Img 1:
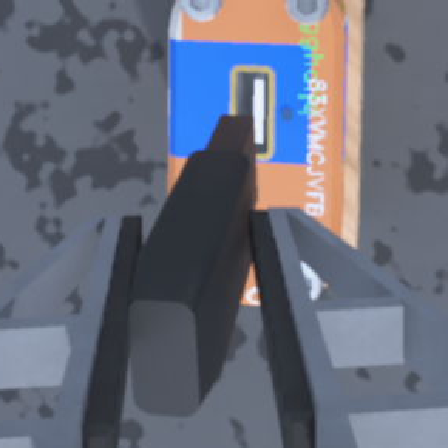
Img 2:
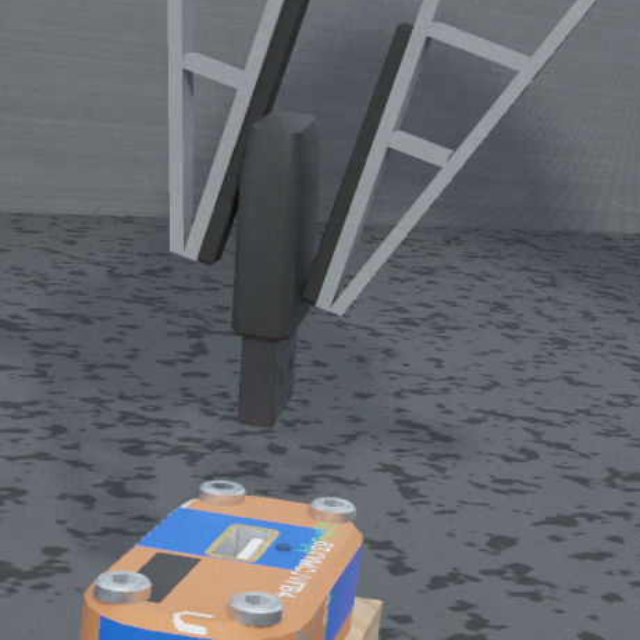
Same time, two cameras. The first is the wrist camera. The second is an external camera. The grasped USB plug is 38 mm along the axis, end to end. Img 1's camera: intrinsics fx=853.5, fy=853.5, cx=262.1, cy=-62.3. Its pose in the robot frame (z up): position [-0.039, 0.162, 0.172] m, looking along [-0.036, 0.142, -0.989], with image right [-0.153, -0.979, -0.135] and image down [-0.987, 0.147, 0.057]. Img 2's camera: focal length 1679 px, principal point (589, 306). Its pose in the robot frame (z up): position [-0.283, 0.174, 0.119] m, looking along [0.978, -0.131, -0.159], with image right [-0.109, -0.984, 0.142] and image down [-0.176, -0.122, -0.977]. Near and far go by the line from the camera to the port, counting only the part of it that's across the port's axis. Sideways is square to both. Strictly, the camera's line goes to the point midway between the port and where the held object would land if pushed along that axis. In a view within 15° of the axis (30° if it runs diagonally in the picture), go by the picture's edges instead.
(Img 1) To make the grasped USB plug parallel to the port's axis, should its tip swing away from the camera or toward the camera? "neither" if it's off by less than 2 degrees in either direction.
Away
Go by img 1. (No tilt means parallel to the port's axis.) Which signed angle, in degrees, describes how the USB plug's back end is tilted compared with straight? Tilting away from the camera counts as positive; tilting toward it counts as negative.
+8°
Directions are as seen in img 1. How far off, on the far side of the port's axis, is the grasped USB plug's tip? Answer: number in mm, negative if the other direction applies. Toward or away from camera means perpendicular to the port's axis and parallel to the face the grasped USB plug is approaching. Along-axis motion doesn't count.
0
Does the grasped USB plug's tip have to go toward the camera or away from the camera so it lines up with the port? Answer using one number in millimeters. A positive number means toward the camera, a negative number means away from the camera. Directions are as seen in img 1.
0
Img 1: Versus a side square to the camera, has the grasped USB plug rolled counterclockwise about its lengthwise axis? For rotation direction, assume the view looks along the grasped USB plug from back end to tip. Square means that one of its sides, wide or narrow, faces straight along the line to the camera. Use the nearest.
Yes
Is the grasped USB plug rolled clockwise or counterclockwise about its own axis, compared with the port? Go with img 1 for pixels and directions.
Counterclockwise
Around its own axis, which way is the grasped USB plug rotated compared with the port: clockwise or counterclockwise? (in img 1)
Counterclockwise
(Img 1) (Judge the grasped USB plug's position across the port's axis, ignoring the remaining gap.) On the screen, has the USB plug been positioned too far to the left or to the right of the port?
It has been positioned too far to the right.
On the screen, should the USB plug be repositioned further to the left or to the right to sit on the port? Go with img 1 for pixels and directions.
It should be repositioned further to the left.
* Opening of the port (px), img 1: (252, 112)
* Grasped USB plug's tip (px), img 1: (239, 157)
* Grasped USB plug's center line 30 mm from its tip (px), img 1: (184, 302)
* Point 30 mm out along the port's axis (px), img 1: (213, 180)
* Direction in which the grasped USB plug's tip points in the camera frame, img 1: [0.15, -0.21, 0.97]
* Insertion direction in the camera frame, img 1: [0.13, -0.06, 0.99]
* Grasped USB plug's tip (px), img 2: (265, 409)
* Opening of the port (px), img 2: (243, 542)
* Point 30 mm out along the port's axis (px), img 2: (268, 319)
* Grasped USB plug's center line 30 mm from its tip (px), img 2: (280, 183)
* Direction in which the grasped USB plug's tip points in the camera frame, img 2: [-0.12, 0.94, 0.31]
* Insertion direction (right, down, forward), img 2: [-0.14, 0.98, 0.16]
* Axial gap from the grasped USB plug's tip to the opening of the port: 18 mm
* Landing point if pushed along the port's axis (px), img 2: (249, 546)
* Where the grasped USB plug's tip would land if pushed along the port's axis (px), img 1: (259, 119)
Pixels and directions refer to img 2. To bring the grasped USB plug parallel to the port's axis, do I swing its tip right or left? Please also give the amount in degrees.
Left, 3 degrees
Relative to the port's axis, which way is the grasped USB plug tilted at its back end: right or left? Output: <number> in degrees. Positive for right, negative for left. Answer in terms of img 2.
-3
